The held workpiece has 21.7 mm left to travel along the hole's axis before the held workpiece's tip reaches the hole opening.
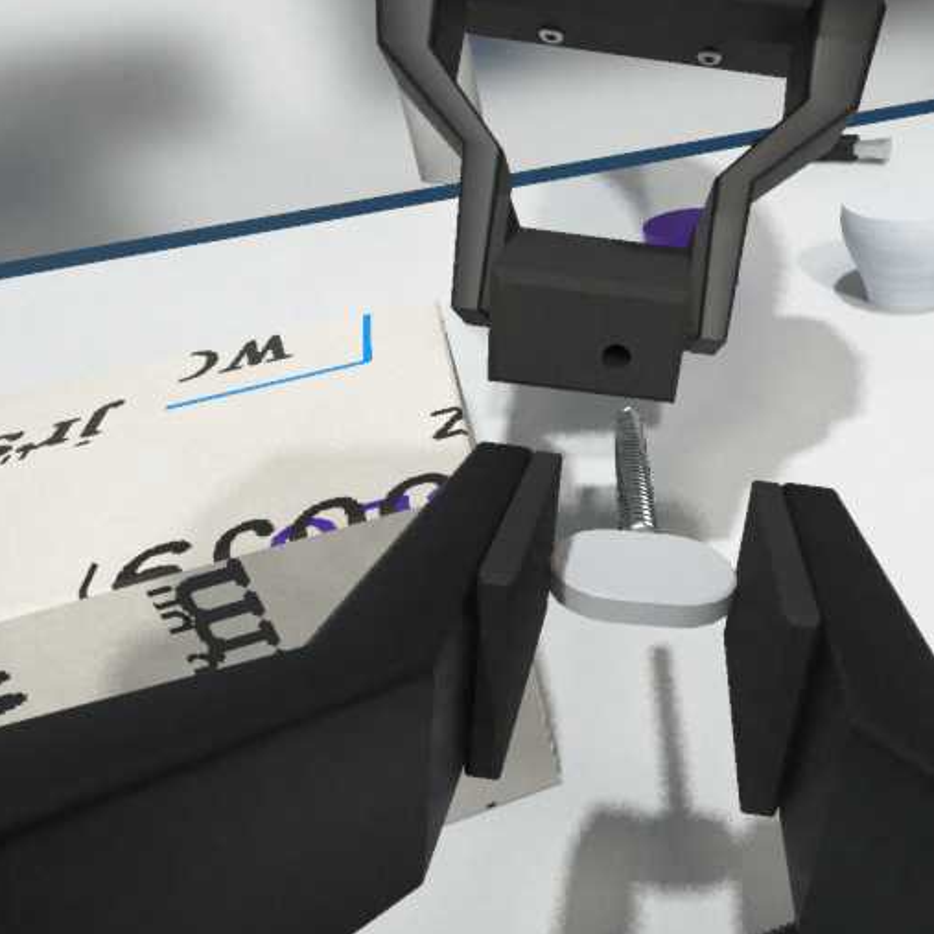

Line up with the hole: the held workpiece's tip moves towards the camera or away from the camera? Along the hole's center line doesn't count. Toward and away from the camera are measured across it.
away
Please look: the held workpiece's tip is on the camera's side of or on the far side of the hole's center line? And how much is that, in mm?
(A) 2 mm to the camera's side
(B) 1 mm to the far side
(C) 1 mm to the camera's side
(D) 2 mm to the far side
C
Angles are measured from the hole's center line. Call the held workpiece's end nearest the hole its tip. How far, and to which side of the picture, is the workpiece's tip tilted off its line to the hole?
3.1° to the left
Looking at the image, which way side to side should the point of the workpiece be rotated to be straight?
Right
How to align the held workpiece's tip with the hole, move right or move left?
left
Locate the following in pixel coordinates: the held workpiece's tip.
(628, 421)
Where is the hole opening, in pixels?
(616, 357)
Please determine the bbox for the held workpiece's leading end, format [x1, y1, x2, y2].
[613, 407, 642, 434]
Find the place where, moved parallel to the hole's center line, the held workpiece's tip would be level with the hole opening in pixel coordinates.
(633, 355)
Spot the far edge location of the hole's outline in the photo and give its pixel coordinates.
(615, 370)
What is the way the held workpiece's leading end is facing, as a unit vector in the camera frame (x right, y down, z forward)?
[-0.05, -0.31, 0.95]
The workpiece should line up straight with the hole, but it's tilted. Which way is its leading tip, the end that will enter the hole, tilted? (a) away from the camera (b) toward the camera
a
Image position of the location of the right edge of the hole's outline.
(630, 359)
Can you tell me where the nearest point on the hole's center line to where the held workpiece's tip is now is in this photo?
(608, 424)
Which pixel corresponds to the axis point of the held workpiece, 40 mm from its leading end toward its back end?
(643, 583)
